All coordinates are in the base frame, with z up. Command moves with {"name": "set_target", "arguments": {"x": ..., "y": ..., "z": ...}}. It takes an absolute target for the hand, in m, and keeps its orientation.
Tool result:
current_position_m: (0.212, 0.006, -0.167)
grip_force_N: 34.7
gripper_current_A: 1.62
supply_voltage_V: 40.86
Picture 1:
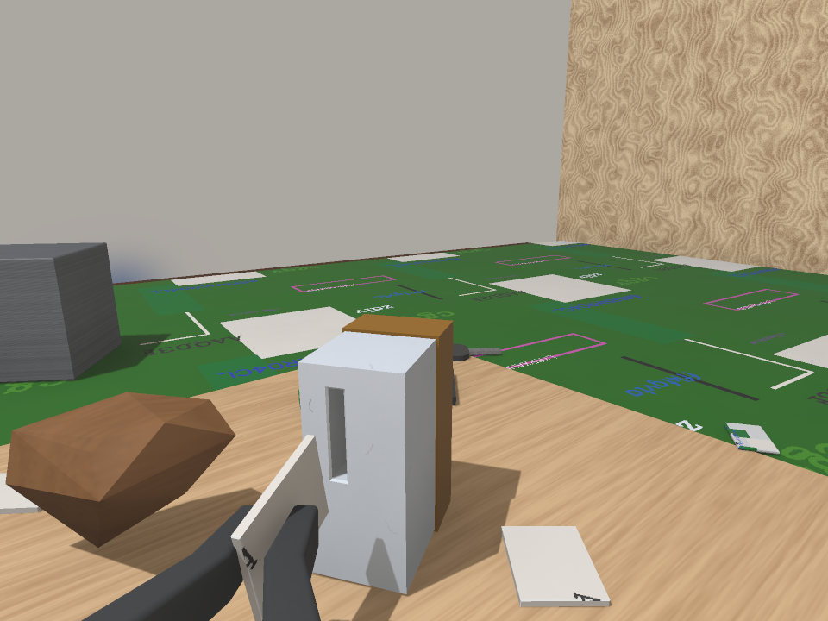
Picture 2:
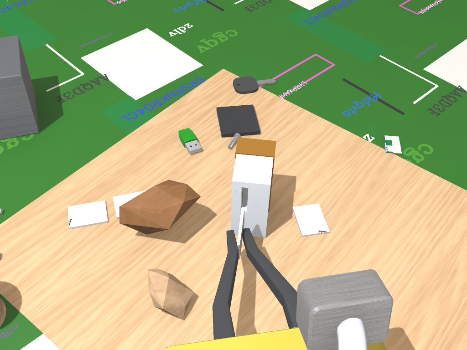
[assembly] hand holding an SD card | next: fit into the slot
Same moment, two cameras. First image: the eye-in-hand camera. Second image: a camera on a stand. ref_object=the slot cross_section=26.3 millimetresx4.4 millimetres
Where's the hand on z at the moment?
-0.167
